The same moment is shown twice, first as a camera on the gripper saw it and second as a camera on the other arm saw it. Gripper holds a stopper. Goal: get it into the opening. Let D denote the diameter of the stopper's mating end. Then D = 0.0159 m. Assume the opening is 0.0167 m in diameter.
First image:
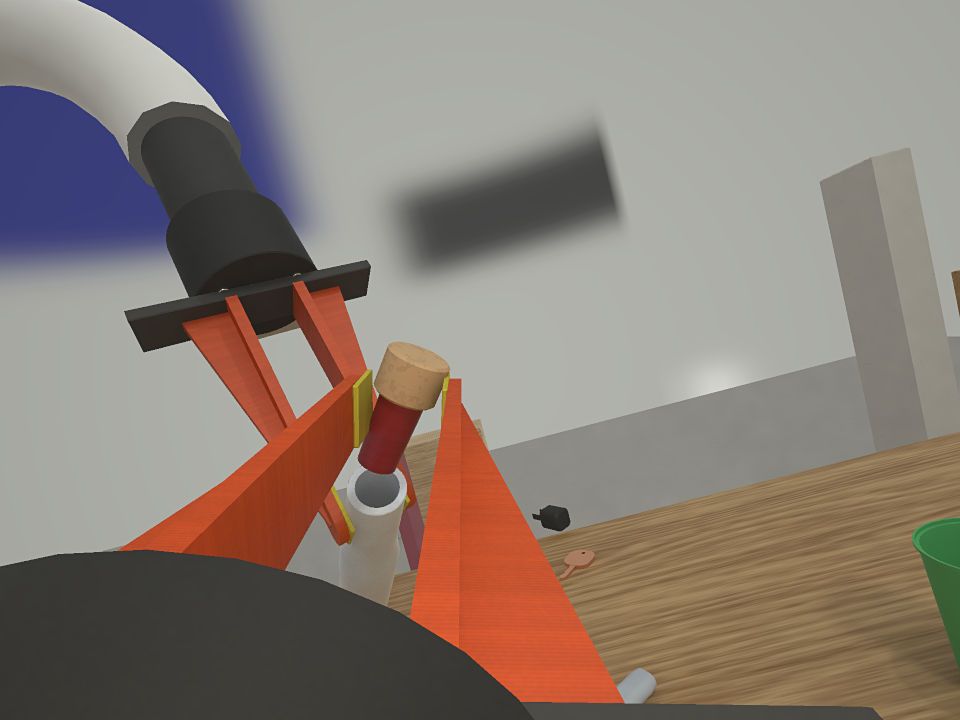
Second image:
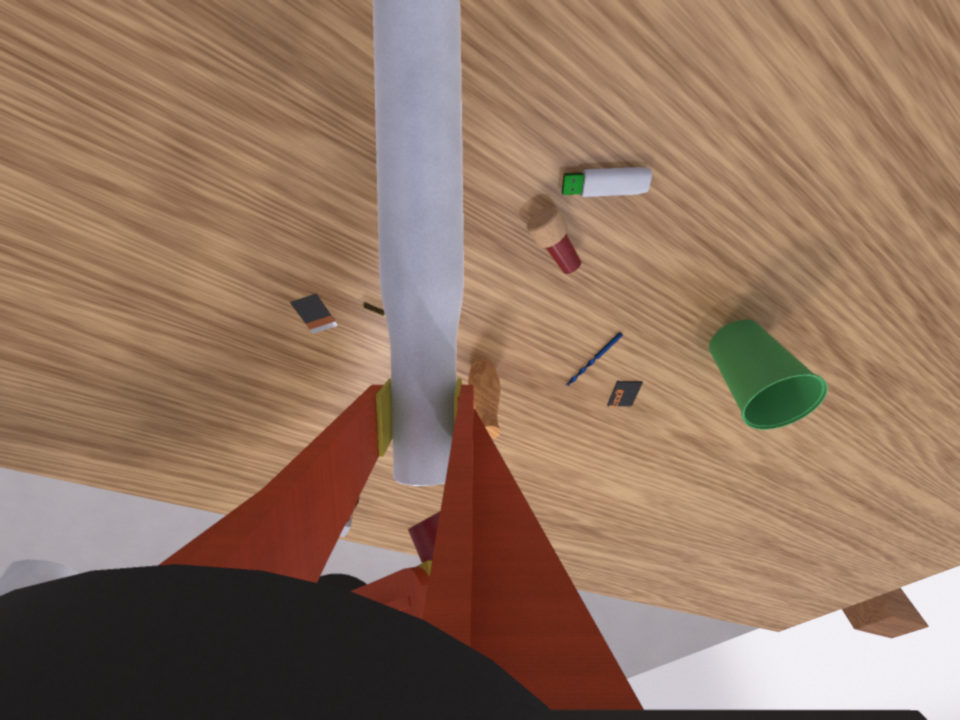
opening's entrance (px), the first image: [377, 487]
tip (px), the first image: [377, 462]
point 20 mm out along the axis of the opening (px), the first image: [380, 459]
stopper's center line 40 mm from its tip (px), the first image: [417, 363]
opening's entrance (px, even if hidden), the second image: [425, 476]
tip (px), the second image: [426, 518]
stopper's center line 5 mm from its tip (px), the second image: [432, 532]
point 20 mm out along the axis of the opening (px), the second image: [426, 532]
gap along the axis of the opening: 14.2 mm
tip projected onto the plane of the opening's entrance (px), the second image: [425, 478]
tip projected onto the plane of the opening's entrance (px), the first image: [375, 481]
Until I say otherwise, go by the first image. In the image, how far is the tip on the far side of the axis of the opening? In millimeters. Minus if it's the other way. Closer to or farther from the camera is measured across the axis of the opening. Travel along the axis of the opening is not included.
+2.1
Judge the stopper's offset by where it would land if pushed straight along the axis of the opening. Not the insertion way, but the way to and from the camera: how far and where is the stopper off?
2.1 mm too far from the camera
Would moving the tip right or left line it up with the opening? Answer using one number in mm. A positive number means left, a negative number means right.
-1.1
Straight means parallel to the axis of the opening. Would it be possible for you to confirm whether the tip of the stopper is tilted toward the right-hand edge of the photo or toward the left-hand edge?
It is tilted toward the left-hand edge.
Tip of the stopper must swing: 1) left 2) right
2
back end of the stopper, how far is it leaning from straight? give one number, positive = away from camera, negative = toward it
+29°
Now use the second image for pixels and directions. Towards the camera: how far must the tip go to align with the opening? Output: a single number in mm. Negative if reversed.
-2.4
